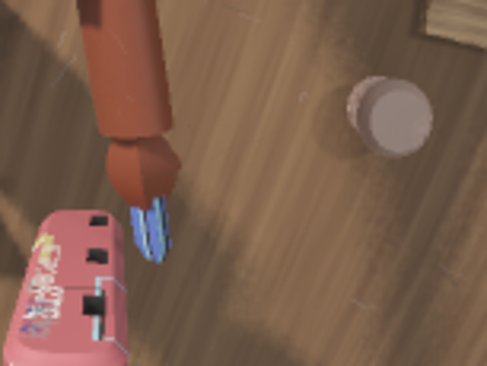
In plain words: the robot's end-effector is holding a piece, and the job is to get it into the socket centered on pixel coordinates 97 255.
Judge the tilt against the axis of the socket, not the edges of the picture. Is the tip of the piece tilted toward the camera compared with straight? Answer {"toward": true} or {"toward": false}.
{"toward": false}

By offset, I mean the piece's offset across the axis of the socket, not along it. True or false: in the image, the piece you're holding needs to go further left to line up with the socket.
True

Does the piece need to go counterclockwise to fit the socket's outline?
No

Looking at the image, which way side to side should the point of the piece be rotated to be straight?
Left

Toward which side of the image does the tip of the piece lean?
Right
